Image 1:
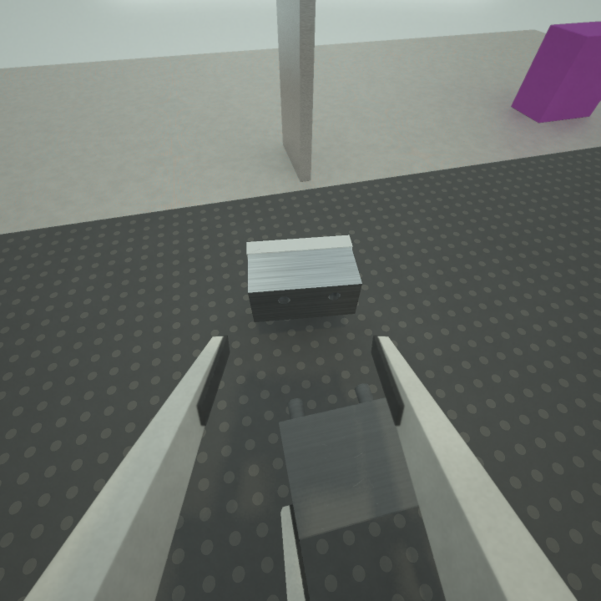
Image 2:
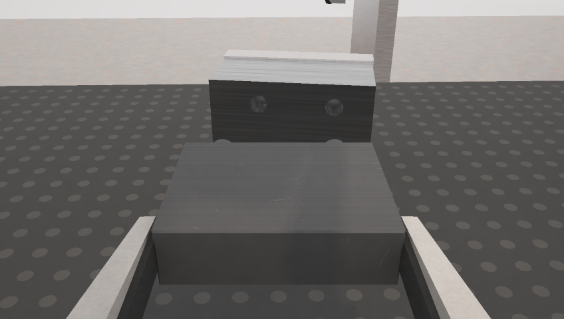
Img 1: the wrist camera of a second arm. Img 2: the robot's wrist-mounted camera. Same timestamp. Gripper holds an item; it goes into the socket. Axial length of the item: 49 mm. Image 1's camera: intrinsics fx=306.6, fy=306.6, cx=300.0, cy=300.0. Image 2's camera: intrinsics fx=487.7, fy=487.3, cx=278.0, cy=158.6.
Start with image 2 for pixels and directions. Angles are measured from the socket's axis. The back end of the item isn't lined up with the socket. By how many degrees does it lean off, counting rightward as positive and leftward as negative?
+7°
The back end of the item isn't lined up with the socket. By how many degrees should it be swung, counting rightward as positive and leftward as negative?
-7°
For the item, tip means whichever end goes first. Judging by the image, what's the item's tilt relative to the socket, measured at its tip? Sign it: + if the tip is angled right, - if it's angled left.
-7°
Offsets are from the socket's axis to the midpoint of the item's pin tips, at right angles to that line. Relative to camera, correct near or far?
Far
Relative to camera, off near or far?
Near
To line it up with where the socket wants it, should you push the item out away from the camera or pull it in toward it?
Push out
